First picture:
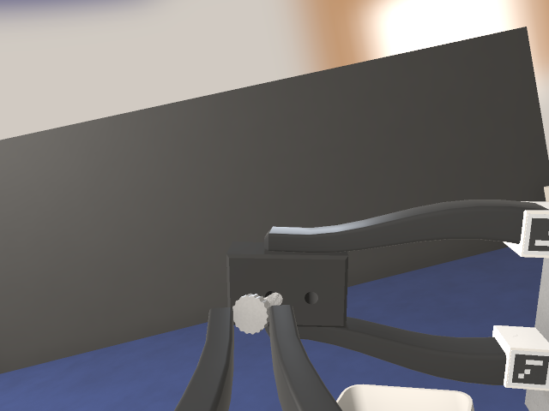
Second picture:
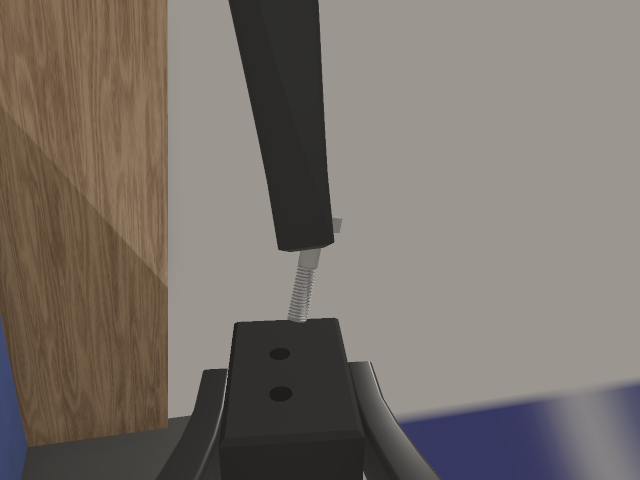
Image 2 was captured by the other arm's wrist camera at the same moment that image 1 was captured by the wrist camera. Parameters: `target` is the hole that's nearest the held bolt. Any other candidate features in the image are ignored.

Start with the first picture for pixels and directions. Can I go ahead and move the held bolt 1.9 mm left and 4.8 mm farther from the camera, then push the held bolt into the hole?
No. Tilt the held bolt's rear end 16.7 deg right and 10.6 deg farther from the camera, pivoting on its tip. Then make that move, and push it straight in.
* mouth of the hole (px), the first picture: (271,297)
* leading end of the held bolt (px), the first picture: (276,299)
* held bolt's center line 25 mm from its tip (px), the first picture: (251,313)
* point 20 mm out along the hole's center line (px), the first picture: (267,320)
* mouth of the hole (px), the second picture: (279,353)
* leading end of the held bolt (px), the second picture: (296,319)
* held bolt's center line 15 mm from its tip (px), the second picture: (308,260)
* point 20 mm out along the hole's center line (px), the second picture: (277,284)
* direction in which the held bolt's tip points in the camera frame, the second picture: [-0.20, 0.97, 0.11]
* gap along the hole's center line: 11.6 mm
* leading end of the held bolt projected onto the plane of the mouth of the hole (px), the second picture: (297,358)
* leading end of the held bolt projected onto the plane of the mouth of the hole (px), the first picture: (278,286)
